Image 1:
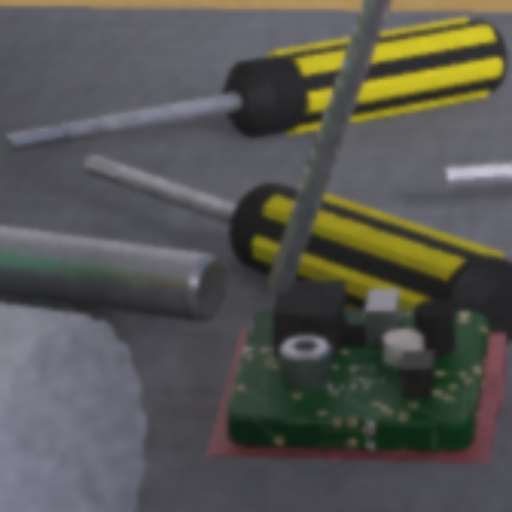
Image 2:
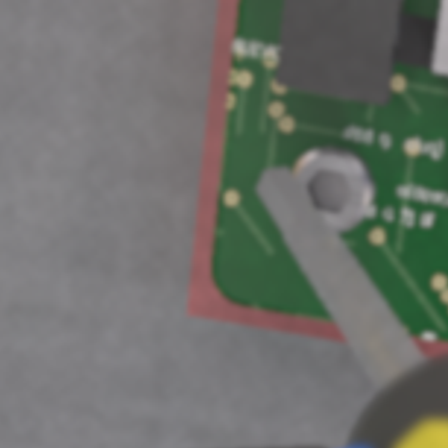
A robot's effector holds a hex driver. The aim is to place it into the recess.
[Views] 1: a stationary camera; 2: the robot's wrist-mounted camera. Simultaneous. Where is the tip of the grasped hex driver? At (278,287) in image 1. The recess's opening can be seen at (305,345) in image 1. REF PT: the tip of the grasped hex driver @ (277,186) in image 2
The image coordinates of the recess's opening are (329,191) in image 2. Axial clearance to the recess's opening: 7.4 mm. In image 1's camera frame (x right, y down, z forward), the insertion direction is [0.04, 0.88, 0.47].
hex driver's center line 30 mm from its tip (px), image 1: (351,77)
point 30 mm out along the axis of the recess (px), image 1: (299,107)
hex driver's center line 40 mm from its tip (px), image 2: (419,402)
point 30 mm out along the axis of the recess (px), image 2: (283,230)
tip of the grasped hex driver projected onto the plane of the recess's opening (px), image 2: (289,179)
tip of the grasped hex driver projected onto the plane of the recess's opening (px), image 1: (280,344)

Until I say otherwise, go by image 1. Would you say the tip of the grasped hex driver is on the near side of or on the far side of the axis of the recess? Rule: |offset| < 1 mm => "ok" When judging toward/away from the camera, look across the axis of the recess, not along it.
ok

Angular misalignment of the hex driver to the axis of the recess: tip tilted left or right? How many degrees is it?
left, 17 deg

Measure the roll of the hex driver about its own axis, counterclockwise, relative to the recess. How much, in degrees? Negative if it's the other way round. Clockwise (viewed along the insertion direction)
13

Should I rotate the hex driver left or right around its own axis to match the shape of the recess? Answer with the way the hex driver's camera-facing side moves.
left

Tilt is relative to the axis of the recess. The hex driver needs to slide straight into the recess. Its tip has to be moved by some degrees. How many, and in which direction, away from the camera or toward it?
12 degrees, toward the camera.

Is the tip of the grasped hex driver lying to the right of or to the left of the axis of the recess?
left

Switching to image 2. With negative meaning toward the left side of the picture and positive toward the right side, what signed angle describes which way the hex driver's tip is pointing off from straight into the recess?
-16°

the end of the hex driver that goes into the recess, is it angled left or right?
left
